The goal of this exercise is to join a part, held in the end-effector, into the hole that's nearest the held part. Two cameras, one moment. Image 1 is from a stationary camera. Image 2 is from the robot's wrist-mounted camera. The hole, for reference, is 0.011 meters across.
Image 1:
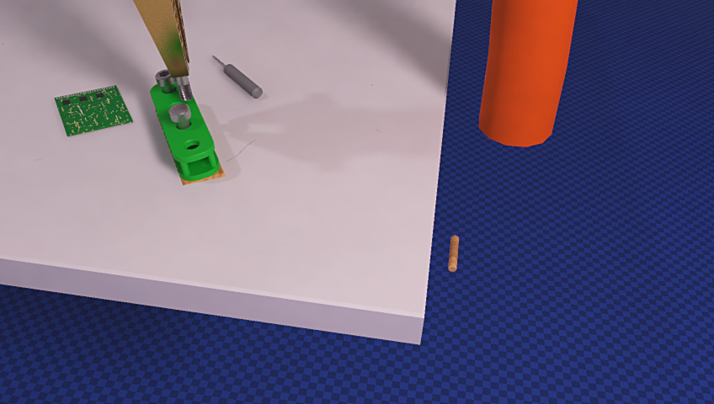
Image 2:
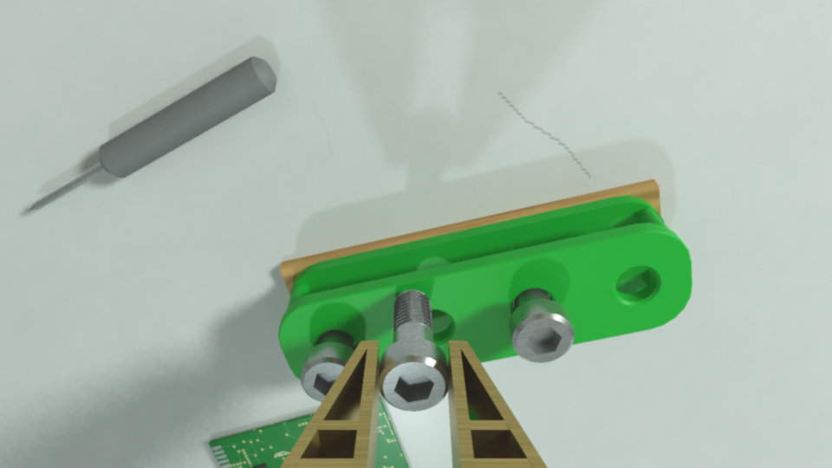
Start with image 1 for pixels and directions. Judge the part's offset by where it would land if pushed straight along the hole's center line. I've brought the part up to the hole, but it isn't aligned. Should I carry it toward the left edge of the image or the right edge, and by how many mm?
The left edge, 10.2 mm

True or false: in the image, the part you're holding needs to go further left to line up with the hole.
True

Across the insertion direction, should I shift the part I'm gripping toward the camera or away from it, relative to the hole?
I should shift it toward the camera.

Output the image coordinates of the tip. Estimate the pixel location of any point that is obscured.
(187, 97)

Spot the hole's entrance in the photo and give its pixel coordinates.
(176, 106)

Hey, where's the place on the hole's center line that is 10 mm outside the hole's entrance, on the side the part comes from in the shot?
(172, 96)

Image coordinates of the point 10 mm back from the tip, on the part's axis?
(184, 87)

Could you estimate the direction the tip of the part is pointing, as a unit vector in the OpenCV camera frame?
[0.06, 0.73, 0.68]

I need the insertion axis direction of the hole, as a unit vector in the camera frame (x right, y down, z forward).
[0.08, 0.73, 0.68]

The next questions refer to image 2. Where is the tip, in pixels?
(412, 304)

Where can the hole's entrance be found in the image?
(432, 327)

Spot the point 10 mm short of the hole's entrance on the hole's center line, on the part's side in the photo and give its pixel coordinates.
(434, 350)

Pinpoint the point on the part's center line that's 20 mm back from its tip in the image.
(413, 350)

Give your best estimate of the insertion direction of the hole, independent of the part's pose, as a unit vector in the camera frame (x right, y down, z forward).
[0.00, -0.46, 0.89]

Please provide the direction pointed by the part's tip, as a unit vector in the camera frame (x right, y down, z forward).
[-0.01, -0.45, 0.90]

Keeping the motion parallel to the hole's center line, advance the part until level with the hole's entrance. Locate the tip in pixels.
(412, 299)

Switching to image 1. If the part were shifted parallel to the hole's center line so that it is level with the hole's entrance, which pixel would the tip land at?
(187, 100)

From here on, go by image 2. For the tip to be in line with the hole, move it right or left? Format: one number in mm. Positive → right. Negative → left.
5.4

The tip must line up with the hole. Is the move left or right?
Right
